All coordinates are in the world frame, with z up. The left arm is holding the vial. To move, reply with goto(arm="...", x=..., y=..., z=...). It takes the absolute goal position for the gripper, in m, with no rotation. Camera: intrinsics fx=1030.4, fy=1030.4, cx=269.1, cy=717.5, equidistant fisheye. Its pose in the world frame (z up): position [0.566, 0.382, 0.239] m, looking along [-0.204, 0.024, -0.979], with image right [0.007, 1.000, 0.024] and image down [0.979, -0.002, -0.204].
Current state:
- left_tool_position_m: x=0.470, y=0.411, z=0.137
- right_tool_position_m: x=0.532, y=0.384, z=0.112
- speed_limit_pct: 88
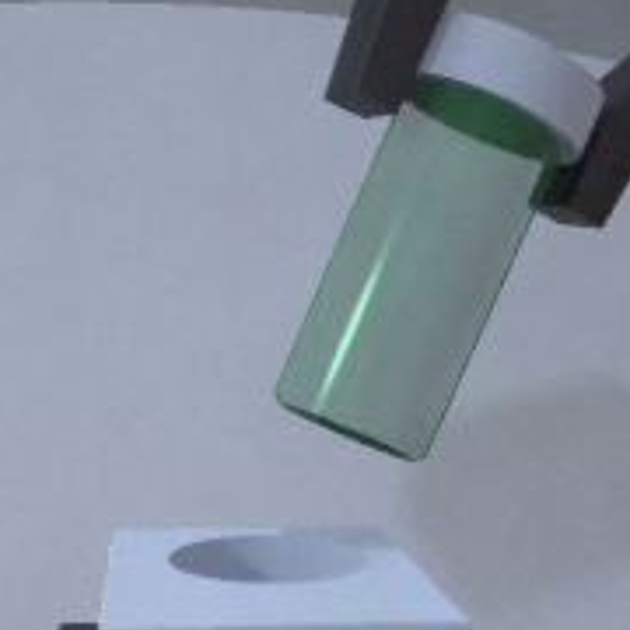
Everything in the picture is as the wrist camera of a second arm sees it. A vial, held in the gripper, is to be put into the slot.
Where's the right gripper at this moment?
x=0.532, y=0.384, z=0.112
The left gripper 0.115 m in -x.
goto(arm="left", x=0.355, y=0.411, z=0.137)
